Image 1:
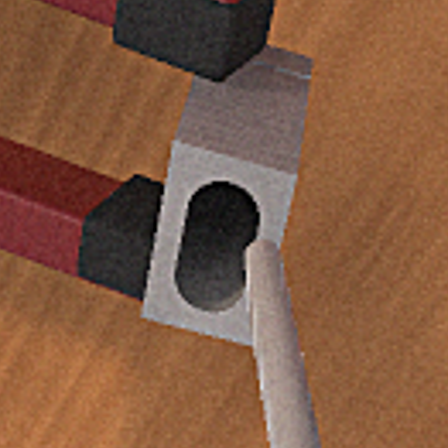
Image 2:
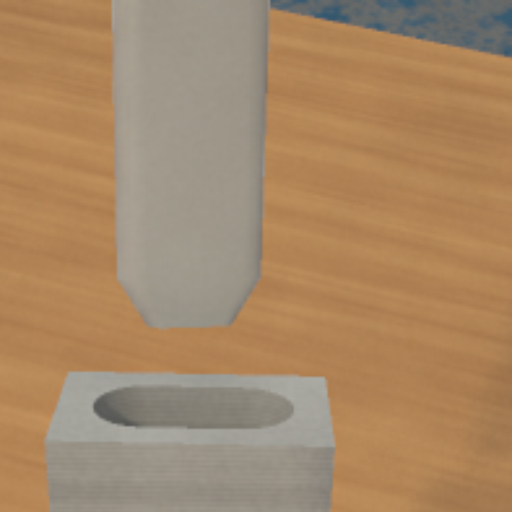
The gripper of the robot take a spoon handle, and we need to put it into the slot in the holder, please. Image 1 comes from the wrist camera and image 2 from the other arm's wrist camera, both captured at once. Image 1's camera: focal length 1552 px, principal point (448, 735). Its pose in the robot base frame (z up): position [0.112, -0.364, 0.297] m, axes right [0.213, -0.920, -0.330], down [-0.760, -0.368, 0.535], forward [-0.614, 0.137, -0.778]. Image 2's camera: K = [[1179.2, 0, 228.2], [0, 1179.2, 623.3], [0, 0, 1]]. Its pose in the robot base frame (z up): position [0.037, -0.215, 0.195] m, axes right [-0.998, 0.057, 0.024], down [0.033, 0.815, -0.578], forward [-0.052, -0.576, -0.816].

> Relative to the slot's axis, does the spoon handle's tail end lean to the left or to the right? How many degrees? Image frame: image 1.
8.9° right
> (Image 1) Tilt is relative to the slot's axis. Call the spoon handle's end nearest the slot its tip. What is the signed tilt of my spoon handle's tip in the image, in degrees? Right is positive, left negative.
-8.9°
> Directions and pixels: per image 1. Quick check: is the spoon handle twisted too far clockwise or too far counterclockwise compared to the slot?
counterclockwise
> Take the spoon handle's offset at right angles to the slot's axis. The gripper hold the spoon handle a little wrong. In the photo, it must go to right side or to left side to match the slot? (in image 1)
Left side
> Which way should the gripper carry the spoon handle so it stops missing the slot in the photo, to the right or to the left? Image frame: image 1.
It should carry it to the left.
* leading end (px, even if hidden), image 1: (262, 274)
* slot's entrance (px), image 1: (216, 248)
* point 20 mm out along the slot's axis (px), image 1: (201, 319)
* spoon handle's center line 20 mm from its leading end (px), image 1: (277, 354)
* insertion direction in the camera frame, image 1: [-0.02, -0.64, 0.76]
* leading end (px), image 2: (189, 324)
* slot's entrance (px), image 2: (193, 406)
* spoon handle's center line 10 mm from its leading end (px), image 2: (190, 203)
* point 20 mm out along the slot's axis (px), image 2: (193, 160)
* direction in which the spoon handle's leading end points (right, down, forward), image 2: [-0.02, 0.91, 0.41]
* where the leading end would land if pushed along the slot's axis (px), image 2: (189, 380)
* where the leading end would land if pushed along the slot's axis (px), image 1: (265, 257)
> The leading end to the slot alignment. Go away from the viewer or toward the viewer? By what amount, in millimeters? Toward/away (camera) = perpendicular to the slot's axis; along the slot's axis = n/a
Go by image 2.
6 mm toward
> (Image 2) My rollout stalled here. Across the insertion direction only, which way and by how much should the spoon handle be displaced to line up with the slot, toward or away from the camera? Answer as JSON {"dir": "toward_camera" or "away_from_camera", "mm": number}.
{"dir": "toward_camera", "mm": 6}
